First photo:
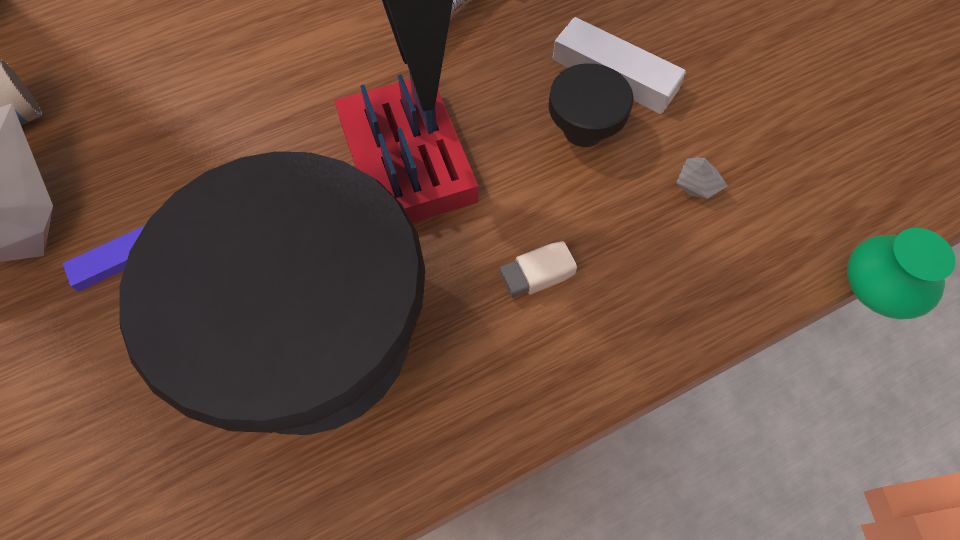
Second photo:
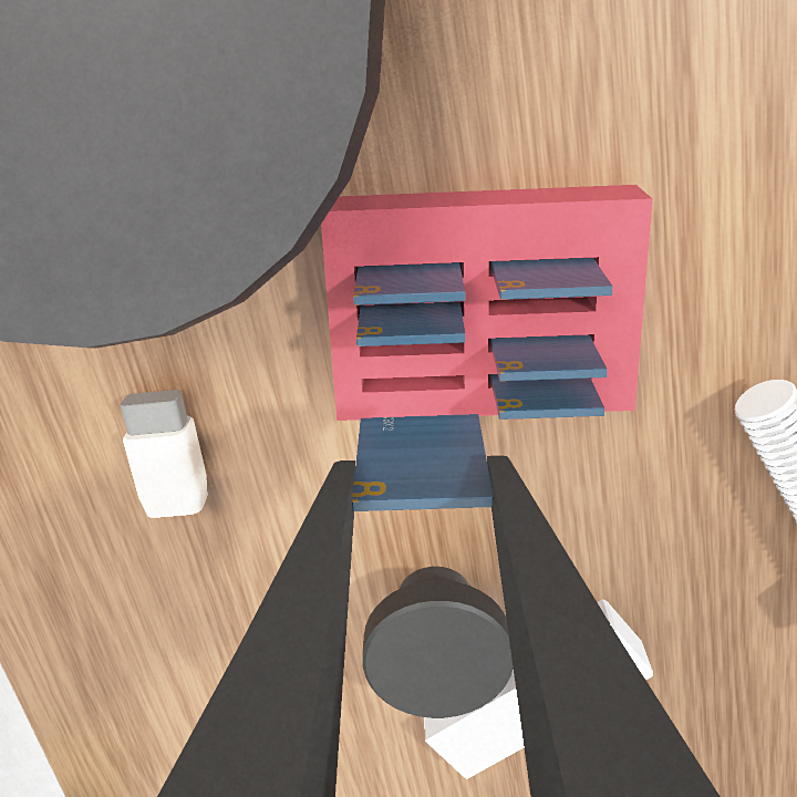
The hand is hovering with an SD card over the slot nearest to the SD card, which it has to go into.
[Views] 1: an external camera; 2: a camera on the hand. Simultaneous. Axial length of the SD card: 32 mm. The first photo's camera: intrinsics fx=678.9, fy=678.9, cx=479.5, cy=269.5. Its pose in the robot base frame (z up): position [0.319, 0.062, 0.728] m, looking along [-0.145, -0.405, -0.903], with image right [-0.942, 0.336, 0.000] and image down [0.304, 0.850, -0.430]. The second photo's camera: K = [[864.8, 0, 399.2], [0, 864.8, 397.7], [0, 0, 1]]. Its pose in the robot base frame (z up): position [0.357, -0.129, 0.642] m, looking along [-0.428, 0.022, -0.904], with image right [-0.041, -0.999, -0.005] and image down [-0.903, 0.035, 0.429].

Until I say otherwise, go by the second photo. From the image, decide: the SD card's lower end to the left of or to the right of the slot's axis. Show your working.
Leading end at (419, 420), slot at (411, 348)
Gap along the axis ≈ 38.8 mm
Pushed straight in, it lands at (417, 348)
Its miss has a component of 5.2 px to the right
Scale that way ≈ 4.09 px/mm
Offset = 5.2 / 4.09 = 1.3 mm
Answer: Right
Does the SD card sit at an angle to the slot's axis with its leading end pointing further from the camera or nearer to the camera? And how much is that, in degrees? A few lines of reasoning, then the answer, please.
Leading end at (419, 420)
30 mm back along its center line: (422, 498)
If it were straight, that would be at (422, 498)
The difference has a component of 0.0 px nearer to the camera
At about 4.94 px/mm, that's 0.0 / 4.94 = 0.0 mm
Its rear end leans asin(0.0 / 30) = 0° that way
Answer: 0 degrees
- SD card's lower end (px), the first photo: (422, 113)
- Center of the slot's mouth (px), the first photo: (428, 165)
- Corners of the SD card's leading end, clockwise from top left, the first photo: (412, 94), (416, 92), (432, 133), (428, 134)
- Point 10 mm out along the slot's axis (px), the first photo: (427, 153)
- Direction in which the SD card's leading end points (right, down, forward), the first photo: [0.00, 0.43, 0.90]
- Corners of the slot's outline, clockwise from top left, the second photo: (358, 342), (464, 339), (464, 353), (359, 357)
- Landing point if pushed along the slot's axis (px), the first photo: (428, 163)
